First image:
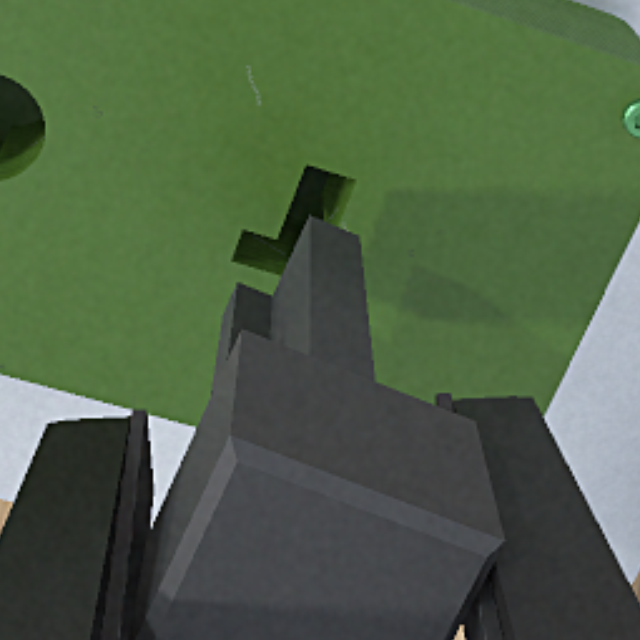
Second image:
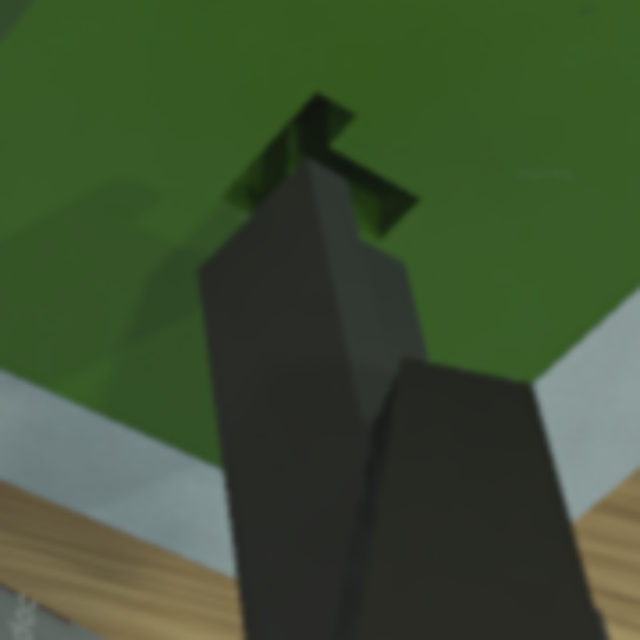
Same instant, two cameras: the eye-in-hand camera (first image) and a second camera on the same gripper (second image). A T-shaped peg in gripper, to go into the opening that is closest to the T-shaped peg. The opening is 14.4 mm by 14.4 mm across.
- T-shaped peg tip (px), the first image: (308, 279)
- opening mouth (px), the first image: (310, 226)
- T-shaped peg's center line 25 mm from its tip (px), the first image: (308, 386)
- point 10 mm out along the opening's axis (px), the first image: (312, 269)
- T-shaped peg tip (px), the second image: (317, 243)
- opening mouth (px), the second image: (335, 183)
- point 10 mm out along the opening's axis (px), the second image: (336, 260)
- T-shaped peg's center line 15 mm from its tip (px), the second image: (342, 371)
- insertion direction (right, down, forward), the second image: [-0.09, -0.65, 0.76]
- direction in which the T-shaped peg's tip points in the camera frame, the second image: [-0.22, -0.65, 0.73]
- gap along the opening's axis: 8.9 mm
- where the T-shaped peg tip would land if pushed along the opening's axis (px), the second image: (316, 175)
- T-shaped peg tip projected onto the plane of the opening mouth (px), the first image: (306, 240)
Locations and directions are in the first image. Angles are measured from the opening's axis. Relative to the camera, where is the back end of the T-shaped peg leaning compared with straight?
Toward the camera
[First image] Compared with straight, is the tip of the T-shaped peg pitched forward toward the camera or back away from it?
The tip is pitched back away from the camera.
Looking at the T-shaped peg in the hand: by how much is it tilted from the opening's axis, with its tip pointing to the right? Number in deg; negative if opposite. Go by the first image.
1
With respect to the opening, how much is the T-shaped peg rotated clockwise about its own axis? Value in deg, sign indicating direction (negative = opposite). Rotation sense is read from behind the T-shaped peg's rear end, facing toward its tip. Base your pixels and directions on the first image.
4
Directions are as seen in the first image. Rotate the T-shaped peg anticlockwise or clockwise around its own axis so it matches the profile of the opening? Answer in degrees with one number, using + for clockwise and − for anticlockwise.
-4
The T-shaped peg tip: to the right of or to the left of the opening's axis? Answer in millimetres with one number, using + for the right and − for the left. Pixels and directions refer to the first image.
-0.5
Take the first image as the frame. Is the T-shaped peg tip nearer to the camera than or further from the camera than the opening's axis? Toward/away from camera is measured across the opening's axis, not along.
further
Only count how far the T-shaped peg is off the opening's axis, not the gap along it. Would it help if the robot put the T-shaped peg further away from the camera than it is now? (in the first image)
No
